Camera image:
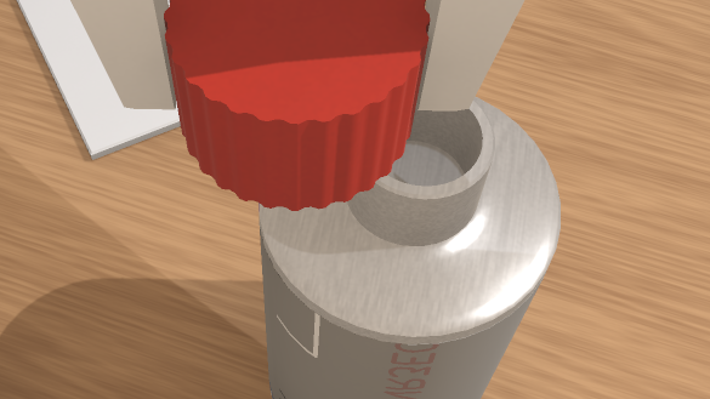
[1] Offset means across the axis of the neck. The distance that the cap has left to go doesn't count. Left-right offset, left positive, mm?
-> 18.0 mm

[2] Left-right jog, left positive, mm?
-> -18.0 mm

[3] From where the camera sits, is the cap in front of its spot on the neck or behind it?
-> in front

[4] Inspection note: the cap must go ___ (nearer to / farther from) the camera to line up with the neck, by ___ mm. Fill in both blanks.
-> Farther from, 16.8 mm

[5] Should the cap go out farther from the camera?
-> Yes
